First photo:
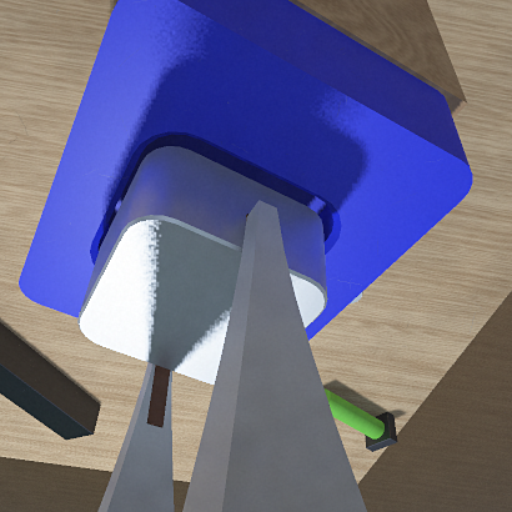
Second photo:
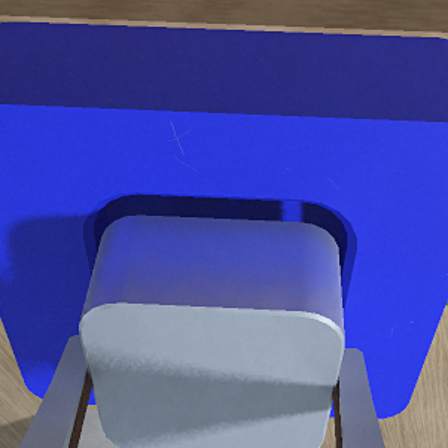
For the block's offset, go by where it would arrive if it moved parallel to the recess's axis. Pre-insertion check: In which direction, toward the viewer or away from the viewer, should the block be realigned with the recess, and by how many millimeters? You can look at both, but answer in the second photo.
Toward the viewer, 1.2 mm

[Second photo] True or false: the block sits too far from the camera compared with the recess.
True

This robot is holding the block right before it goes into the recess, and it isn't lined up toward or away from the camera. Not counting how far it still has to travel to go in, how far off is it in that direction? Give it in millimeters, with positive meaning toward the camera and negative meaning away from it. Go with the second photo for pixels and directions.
-1.2 mm
